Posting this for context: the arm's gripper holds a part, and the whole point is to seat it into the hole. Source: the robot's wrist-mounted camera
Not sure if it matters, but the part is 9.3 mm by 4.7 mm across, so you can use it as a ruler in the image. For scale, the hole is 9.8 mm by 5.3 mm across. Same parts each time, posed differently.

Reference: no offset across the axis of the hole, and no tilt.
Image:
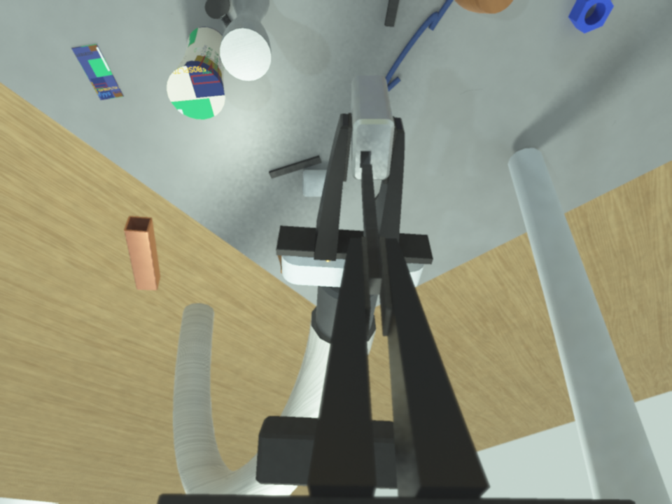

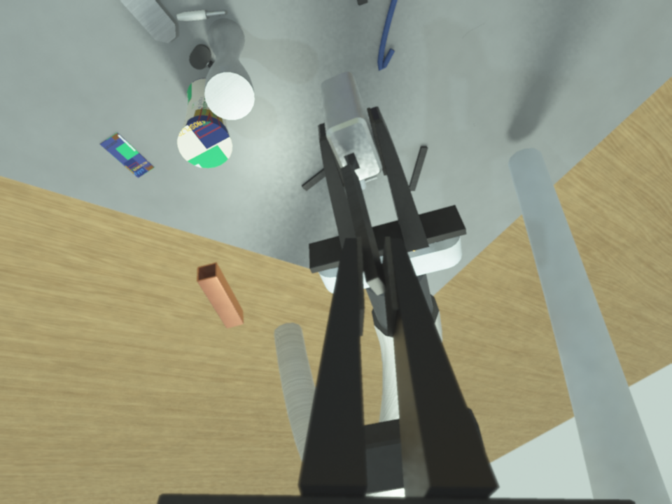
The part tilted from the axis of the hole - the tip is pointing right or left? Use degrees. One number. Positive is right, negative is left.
-2.1
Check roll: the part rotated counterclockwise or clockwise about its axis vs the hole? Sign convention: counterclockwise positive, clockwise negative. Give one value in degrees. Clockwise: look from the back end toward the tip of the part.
8.3
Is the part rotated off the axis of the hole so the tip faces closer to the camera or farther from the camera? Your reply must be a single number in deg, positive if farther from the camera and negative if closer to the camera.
0.4
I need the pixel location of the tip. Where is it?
(349, 172)
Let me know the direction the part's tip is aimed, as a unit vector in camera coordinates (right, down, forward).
[-0.12, -0.72, 0.69]

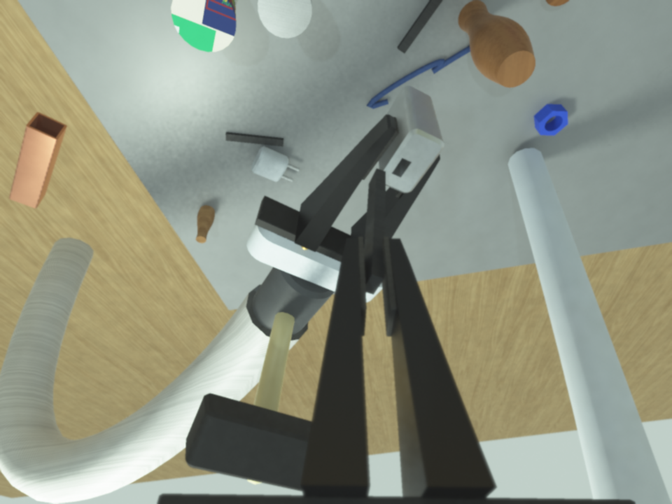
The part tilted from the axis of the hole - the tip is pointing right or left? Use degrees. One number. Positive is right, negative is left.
2.5
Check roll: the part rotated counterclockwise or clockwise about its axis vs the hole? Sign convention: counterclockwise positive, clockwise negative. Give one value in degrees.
5.8
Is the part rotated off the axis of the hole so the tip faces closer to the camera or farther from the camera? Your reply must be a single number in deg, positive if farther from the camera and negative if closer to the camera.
2.1
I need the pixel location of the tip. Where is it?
(377, 177)
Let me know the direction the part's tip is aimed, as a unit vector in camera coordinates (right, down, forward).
[0.10, -0.68, 0.73]

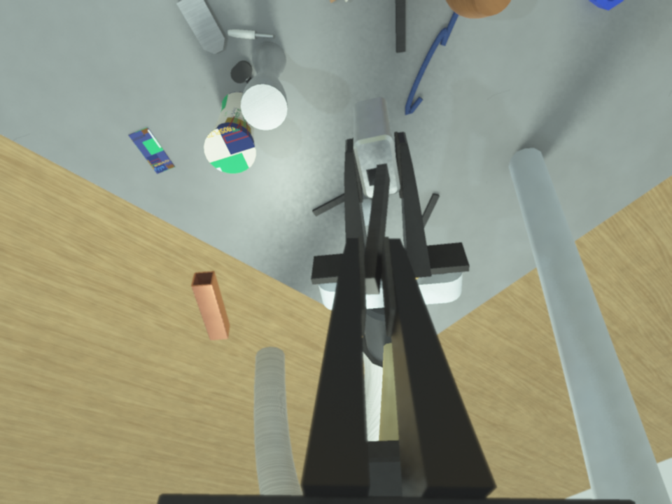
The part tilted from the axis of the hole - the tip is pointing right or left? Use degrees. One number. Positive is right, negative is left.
7.3
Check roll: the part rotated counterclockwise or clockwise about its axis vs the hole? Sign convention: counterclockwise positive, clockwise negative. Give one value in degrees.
0.9
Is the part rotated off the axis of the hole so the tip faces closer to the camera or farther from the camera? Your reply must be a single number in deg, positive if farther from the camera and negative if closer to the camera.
-4.3
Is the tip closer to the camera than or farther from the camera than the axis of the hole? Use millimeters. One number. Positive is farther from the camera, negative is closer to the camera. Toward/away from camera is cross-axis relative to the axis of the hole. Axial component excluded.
-8.3
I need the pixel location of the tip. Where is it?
(383, 172)
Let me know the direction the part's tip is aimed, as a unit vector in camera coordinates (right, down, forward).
[0.15, -0.72, 0.68]

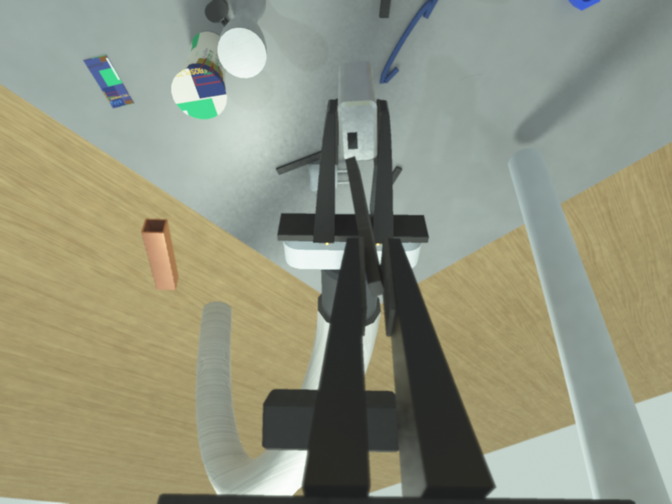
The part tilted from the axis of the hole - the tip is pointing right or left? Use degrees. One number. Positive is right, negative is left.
-6.1
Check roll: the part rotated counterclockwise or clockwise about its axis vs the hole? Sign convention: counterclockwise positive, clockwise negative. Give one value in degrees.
13.2
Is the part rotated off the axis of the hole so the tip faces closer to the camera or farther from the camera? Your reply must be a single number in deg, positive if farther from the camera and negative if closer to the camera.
-5.2
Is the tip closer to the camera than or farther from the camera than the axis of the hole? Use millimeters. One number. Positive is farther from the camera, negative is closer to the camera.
-3.4
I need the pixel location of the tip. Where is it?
(352, 164)
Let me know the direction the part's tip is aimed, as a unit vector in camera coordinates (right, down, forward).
[-0.10, -0.77, 0.63]

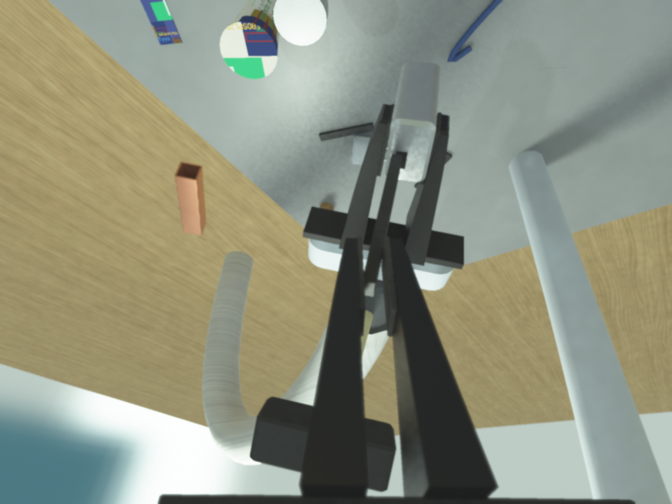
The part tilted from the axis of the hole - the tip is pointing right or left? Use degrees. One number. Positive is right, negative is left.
2.1
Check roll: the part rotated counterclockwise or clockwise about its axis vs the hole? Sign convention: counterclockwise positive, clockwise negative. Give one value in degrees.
0.7
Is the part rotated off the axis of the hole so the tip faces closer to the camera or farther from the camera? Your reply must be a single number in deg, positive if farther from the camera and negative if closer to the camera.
-0.8
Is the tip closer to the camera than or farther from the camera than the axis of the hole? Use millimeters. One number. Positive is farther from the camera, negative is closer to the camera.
0.7
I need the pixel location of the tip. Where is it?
(396, 162)
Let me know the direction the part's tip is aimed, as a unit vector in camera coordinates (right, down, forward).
[0.23, -0.78, 0.58]

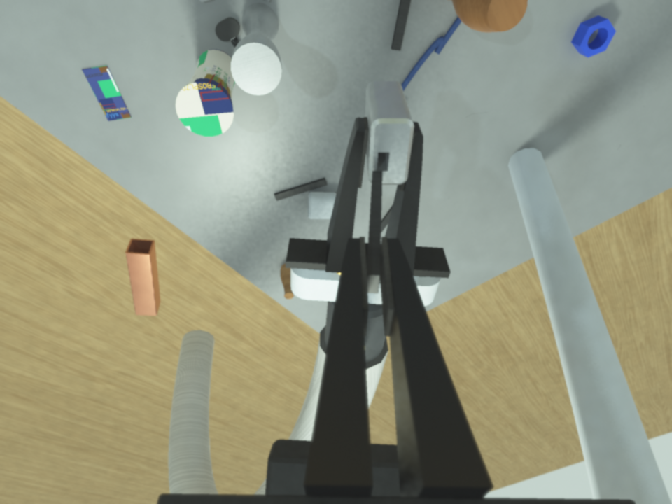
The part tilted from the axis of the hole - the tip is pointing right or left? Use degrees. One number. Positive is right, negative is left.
4.9
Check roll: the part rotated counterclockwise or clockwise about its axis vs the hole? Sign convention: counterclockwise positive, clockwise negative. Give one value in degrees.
0.0
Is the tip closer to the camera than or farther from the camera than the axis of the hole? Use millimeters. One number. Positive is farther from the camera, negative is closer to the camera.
7.0
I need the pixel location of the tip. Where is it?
(376, 179)
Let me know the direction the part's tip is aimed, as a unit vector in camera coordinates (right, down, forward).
[0.10, -0.67, 0.74]

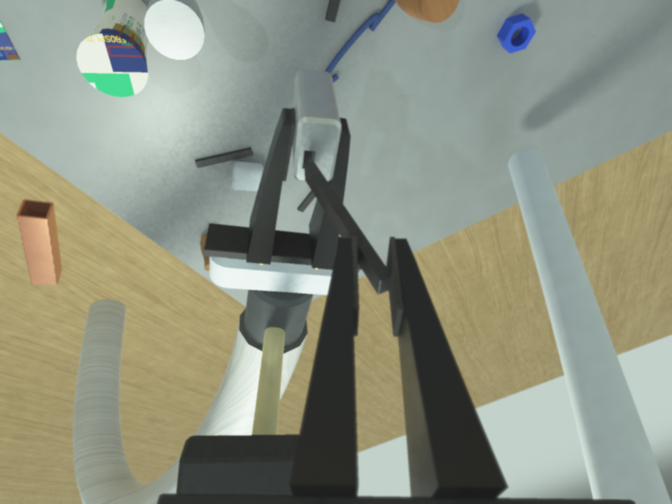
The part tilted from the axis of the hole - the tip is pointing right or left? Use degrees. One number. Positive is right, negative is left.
-20.3
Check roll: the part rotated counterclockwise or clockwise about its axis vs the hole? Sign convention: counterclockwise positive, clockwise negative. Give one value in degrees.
9.1
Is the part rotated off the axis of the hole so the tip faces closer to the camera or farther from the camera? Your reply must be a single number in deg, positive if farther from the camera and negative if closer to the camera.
-4.6
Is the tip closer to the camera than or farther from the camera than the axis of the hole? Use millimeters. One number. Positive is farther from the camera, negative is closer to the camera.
2.0
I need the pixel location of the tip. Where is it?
(309, 170)
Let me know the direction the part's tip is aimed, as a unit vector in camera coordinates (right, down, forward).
[-0.43, -0.71, 0.56]
